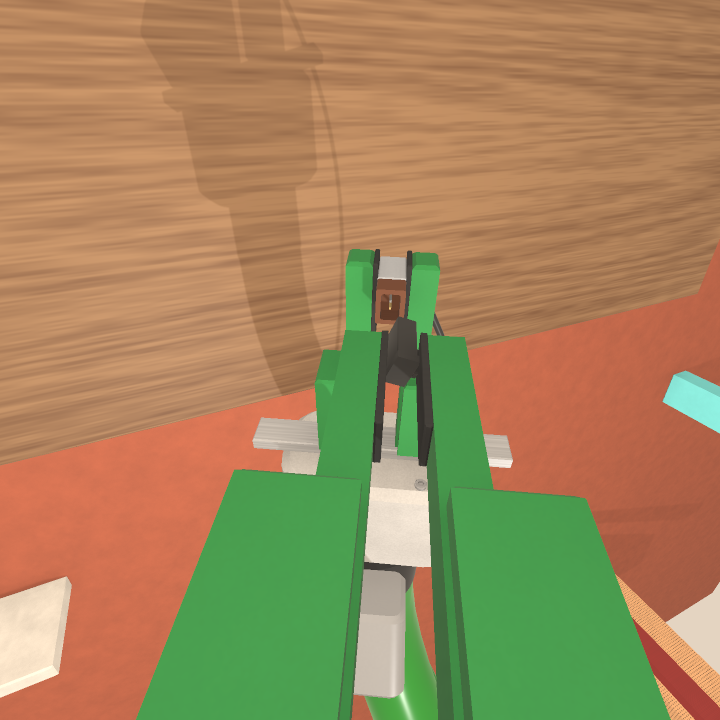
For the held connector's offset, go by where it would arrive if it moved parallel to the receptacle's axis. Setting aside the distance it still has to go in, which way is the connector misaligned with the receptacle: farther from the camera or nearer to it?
Nearer

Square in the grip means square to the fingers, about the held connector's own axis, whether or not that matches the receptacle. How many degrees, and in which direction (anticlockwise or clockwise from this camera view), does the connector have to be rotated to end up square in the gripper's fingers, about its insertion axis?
18°, anticlockwise

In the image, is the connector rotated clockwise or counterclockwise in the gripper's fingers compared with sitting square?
clockwise

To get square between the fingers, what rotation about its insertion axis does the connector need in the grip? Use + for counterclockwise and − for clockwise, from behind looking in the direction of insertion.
18°

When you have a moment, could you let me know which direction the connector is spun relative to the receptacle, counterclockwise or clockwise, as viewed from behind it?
Clockwise

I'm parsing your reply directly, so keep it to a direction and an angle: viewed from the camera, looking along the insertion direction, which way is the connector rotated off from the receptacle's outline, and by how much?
clockwise 18°

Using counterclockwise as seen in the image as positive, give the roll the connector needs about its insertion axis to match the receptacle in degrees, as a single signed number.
18

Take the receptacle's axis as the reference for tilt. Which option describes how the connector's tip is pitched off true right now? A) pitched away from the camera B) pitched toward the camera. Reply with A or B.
B

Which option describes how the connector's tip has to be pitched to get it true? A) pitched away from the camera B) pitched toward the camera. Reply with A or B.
A

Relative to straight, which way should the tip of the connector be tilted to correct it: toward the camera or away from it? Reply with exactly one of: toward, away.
away

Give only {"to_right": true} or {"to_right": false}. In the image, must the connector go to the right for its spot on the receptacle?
{"to_right": false}

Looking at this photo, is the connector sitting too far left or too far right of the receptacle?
It's sitting too far right.
